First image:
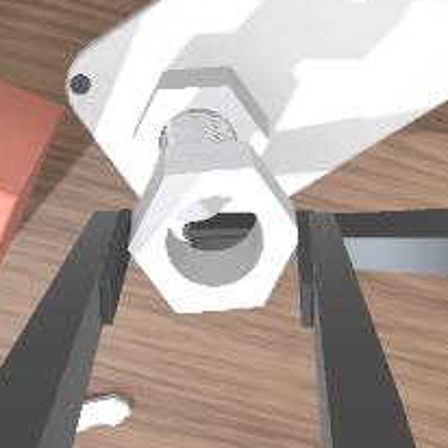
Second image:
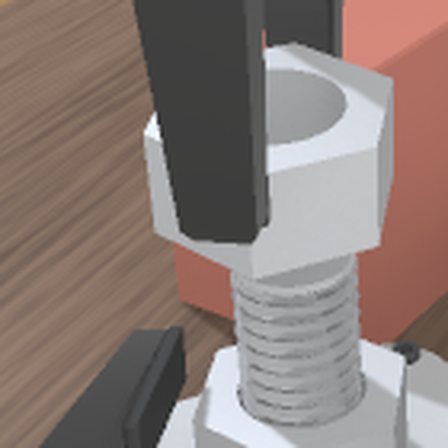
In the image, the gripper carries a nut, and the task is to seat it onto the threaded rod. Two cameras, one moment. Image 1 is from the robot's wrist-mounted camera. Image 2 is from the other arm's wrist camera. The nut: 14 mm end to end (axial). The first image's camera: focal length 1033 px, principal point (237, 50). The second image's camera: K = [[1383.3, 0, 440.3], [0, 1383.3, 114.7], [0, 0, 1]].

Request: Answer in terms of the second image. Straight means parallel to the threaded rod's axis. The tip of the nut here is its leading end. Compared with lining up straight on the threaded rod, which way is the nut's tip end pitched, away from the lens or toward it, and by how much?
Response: Away from the lens, 5°
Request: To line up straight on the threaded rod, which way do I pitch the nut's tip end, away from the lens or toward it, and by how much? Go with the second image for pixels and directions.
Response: Toward the lens, 5°
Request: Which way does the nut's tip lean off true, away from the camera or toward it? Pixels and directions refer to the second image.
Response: Away
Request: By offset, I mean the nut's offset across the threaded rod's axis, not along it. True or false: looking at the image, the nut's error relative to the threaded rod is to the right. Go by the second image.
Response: False
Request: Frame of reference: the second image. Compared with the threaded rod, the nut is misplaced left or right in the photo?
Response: Left
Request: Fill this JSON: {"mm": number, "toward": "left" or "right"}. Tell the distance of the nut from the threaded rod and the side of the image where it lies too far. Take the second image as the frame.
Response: {"mm": 1, "toward": "left"}
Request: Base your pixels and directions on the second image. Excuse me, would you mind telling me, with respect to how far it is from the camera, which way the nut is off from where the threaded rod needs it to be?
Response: Too near the camera
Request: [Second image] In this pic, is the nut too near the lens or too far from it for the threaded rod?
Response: Too near
